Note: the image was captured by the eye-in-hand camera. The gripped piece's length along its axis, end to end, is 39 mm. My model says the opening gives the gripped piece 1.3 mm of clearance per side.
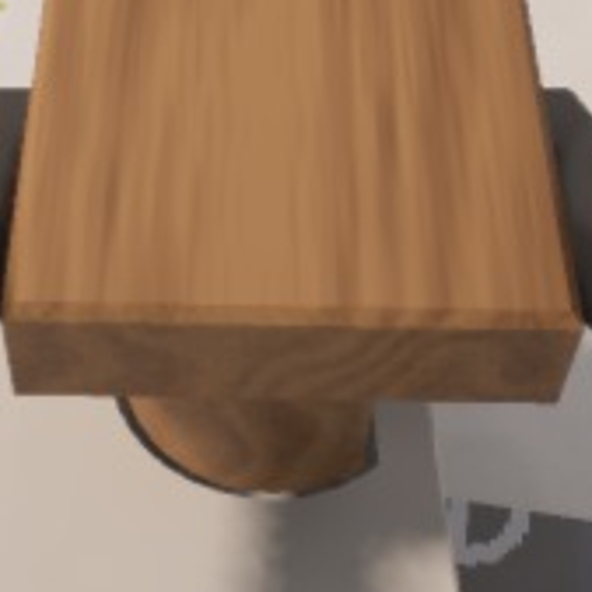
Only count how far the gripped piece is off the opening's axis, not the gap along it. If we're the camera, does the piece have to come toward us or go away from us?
away from us
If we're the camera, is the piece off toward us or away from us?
toward us
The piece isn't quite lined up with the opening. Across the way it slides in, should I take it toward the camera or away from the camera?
away
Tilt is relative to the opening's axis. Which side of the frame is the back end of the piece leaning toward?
Right
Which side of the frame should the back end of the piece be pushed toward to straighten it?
Left
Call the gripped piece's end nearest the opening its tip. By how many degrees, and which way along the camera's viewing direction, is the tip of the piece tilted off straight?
5° away from the camera
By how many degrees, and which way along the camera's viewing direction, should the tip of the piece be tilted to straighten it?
5° toward the camera
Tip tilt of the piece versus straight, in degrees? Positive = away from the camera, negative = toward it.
+5°
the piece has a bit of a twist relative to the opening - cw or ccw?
cw
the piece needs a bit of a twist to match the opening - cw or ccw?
ccw
